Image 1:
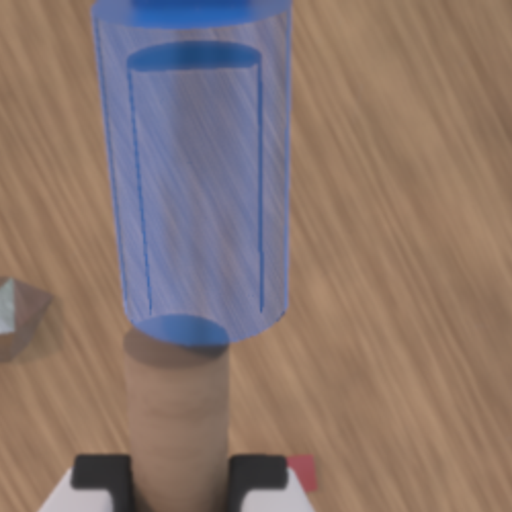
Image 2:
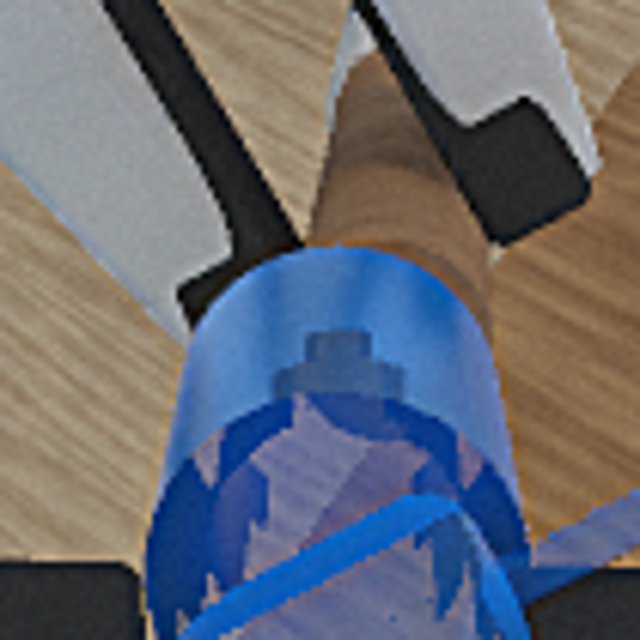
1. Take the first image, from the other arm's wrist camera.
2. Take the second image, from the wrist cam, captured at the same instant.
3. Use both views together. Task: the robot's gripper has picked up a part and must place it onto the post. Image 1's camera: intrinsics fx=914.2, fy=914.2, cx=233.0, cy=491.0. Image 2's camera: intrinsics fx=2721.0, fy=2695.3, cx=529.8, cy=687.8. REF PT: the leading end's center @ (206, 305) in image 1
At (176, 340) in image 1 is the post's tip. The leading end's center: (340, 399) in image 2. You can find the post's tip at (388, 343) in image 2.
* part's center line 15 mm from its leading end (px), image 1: (196, 104)
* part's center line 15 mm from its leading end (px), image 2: (339, 518)
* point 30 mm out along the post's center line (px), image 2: (364, 602)
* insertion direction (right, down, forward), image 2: [-0.02, -0.38, 0.92]
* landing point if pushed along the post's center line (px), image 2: (343, 379)
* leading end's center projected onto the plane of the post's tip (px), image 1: (206, 338)

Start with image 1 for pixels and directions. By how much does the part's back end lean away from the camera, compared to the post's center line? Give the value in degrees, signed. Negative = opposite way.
0.9

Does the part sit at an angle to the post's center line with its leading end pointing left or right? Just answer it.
right

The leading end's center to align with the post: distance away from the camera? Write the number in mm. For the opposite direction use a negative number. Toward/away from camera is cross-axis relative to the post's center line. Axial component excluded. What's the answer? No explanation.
0

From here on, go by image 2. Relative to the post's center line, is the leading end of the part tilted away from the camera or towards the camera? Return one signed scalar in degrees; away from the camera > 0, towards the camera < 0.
0.6

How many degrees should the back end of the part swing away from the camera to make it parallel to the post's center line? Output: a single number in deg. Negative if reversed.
0.6
